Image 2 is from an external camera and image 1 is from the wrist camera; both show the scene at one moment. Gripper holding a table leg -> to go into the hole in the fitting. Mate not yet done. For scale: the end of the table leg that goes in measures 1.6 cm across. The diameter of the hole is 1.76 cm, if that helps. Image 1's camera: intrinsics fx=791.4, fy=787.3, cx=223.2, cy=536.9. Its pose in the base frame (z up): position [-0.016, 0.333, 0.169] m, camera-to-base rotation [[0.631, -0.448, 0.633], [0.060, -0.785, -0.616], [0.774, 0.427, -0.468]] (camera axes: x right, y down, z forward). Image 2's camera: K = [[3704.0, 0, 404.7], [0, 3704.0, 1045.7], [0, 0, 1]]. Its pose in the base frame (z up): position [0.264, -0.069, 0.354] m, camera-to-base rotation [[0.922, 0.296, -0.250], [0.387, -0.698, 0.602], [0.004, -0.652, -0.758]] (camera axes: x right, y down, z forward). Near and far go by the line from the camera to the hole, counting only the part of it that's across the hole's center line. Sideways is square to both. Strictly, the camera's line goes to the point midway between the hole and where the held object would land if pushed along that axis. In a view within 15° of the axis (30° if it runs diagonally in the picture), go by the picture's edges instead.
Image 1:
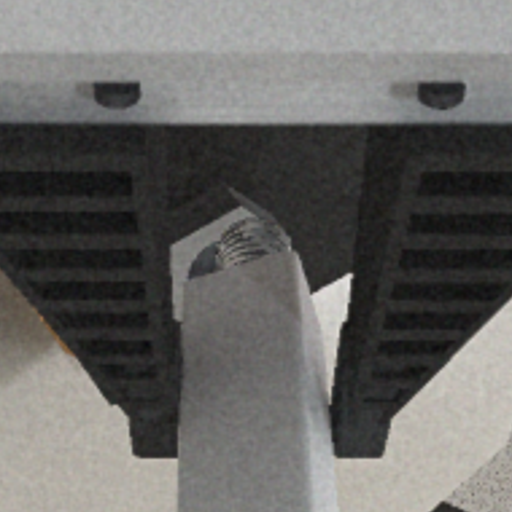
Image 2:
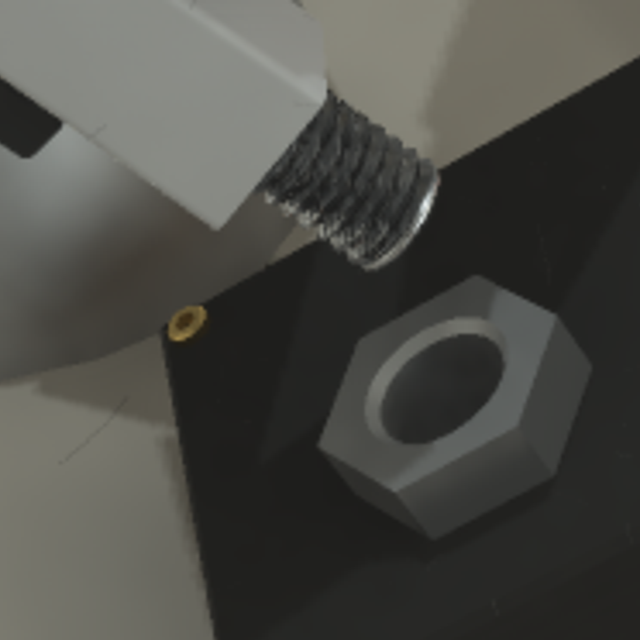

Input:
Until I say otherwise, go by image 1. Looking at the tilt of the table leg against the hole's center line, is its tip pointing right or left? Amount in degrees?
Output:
Right, 19°

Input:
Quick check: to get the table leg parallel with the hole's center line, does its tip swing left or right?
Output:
Left

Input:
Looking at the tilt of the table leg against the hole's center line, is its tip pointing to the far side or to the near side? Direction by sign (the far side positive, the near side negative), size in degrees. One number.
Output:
15

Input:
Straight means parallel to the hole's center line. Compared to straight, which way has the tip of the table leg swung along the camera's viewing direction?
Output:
Away from the camera

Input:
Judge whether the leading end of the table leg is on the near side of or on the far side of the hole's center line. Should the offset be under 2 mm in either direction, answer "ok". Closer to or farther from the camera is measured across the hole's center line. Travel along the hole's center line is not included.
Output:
Near side

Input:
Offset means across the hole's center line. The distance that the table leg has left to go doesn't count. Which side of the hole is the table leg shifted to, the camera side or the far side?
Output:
The camera side, 13.1 mm.

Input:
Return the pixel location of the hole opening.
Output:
(225, 275)

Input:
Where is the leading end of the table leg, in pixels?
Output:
(253, 251)

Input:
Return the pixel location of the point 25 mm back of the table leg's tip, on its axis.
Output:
(255, 327)

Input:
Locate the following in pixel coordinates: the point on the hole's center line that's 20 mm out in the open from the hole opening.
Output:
(261, 329)

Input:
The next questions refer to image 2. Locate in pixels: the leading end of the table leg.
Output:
(402, 219)

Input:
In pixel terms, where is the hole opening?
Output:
(436, 381)

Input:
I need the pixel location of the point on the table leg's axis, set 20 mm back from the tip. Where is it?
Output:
(274, 129)

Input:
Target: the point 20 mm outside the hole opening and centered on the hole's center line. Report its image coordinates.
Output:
(356, 275)

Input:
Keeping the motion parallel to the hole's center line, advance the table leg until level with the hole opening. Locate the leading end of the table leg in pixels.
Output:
(453, 289)

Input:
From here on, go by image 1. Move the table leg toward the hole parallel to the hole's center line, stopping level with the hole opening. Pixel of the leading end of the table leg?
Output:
(227, 215)

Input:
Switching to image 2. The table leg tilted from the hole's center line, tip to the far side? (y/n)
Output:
No

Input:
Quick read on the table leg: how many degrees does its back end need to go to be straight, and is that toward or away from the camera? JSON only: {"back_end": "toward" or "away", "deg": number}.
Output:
{"back_end": "toward", "deg": 16}
